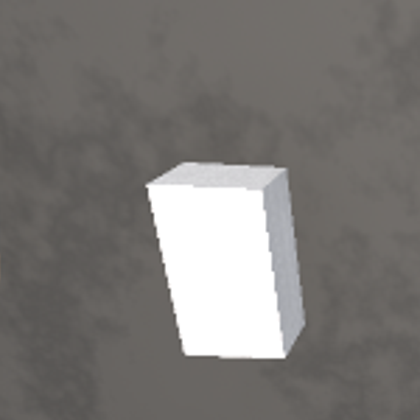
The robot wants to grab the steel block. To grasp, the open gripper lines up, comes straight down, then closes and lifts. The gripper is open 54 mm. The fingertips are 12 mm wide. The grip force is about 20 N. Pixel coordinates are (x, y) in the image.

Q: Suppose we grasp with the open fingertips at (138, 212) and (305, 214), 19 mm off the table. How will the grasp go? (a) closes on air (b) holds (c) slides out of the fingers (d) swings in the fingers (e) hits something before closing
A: b
